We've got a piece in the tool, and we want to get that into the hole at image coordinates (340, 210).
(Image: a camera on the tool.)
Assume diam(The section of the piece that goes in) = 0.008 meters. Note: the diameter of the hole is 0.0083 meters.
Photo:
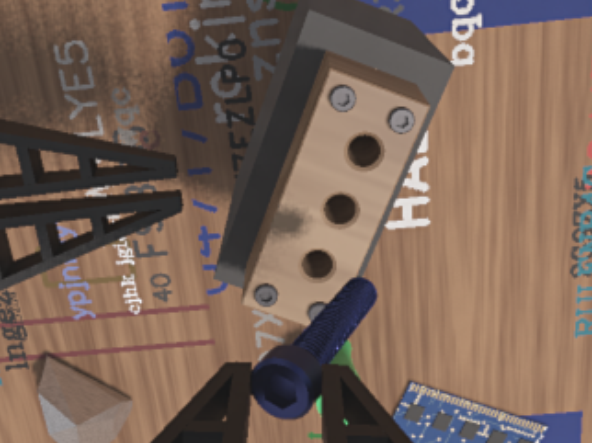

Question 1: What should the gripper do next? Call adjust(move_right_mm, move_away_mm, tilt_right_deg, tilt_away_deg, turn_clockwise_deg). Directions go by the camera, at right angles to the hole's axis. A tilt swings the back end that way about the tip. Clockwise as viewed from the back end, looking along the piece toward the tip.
adjust(-2.0, -5.9, 22, 4, 0)

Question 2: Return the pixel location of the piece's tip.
(361, 292)

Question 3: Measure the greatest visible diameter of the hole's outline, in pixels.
32

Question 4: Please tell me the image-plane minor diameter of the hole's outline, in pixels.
30

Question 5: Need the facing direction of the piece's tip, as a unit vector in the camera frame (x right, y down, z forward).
[0.39, -0.40, 0.83]

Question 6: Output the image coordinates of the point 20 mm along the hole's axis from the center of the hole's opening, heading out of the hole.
(343, 237)

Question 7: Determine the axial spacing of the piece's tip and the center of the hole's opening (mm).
39.5

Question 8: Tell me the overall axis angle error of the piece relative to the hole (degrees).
21.9
